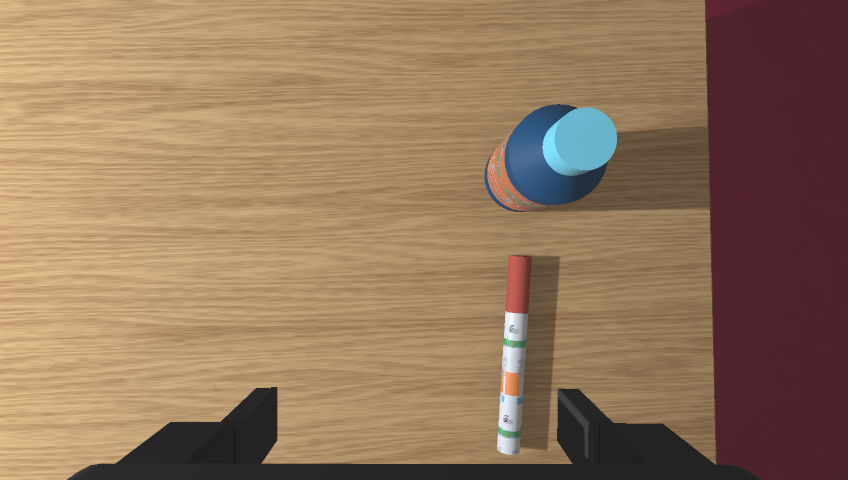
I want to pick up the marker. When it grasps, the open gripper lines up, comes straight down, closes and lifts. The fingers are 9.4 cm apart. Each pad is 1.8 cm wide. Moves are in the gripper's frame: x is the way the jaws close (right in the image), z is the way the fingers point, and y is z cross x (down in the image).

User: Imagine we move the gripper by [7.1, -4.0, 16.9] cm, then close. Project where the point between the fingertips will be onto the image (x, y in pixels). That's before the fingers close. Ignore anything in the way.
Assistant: [518, 262]

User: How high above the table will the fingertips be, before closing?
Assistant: 1.0 cm

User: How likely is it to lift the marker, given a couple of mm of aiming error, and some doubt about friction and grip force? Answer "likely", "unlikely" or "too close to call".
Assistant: too close to call

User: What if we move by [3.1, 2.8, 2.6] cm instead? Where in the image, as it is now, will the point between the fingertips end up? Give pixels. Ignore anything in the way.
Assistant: [495, 458]

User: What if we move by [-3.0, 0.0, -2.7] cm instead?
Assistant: [310, 452]

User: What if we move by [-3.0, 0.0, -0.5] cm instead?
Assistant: [325, 421]

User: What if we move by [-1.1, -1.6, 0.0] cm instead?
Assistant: [386, 366]
